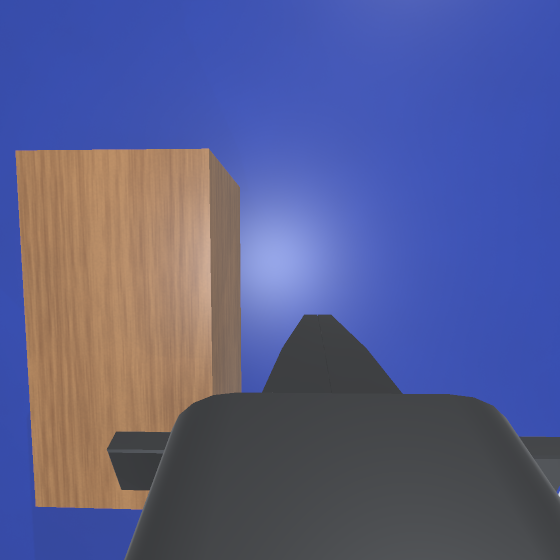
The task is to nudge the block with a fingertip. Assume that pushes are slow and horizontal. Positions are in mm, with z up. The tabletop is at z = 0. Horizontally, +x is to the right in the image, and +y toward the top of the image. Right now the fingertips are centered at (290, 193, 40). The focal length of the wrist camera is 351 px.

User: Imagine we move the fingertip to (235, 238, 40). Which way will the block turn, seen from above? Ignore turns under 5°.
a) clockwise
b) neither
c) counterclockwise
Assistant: c

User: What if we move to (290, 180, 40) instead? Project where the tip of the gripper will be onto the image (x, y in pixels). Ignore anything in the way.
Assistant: (316, 358)
